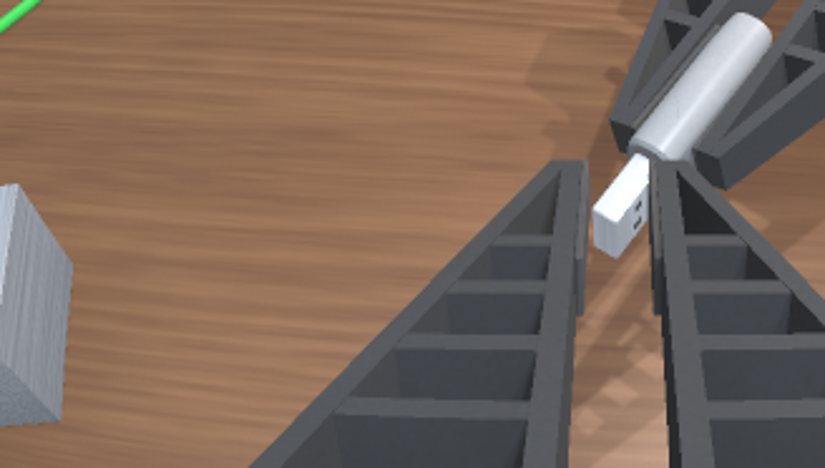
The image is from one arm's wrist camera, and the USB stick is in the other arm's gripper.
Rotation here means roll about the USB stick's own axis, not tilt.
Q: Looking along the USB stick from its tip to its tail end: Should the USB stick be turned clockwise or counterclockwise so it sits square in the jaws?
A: counterclockwise
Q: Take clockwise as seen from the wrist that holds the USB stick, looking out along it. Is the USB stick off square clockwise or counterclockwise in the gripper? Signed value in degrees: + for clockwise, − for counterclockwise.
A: -17
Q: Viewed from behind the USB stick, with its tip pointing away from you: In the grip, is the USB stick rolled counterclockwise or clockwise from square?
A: counterclockwise
